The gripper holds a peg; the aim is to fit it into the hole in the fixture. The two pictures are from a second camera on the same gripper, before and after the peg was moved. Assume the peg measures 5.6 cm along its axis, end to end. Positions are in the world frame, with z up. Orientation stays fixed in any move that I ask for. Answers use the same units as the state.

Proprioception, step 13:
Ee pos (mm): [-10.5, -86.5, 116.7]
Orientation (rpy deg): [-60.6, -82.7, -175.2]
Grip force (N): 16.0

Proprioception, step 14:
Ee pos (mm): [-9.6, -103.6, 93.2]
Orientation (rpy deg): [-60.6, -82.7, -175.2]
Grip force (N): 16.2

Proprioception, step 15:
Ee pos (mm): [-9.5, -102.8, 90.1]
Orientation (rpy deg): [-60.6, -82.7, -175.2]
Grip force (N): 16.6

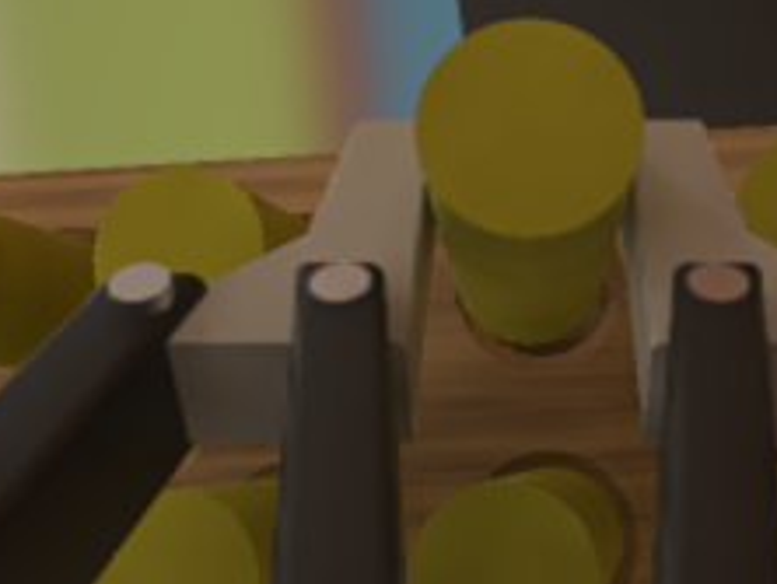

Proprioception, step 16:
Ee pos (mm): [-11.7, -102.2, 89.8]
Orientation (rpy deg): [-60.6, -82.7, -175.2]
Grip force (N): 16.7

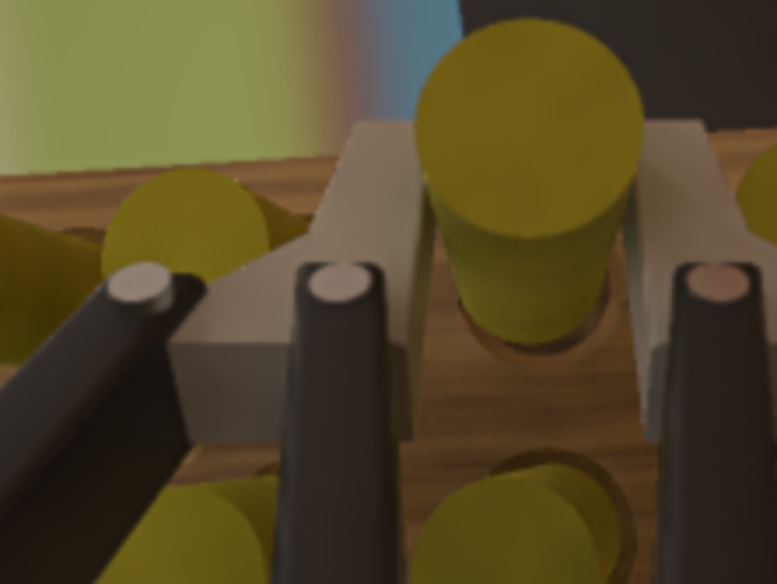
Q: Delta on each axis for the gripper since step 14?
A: [-2.1, 1.4, -3.4]

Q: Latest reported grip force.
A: 16.7 N

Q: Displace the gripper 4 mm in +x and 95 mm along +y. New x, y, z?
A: [-7.7, -7.2, 89.8]
